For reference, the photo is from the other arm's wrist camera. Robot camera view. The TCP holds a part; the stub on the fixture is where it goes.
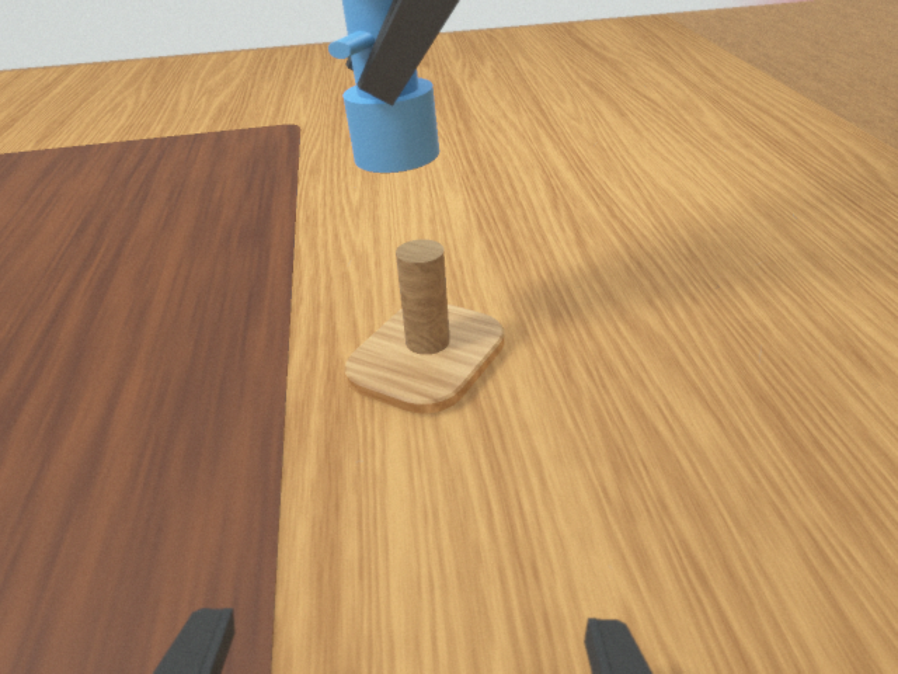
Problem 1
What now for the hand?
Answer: Swing the part's rear end 2 deg to the right, pivoting on its lower end. Move the part 3.9 mm to the right and 9.2 mm nearer to the camera. Then push it straight on.
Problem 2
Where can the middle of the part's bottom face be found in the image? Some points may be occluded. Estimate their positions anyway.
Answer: (397, 156)
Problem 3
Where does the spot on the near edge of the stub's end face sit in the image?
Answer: (421, 262)
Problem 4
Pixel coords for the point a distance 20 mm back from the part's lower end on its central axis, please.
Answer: (387, 84)
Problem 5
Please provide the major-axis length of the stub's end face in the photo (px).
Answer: 48
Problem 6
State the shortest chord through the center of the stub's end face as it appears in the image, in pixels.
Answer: 23
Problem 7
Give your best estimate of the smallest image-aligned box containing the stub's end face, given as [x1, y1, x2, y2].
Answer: [395, 239, 443, 262]
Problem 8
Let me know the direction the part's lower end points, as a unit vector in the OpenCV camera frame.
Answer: [0.09, 0.82, 0.57]
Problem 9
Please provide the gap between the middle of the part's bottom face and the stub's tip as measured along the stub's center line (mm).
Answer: 25.3
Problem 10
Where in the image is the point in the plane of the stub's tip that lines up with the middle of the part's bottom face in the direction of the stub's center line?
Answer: (405, 237)
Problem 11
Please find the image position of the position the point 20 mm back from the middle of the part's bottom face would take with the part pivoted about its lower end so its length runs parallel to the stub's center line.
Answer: (389, 84)
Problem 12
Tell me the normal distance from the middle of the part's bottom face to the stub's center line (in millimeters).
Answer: 10.0
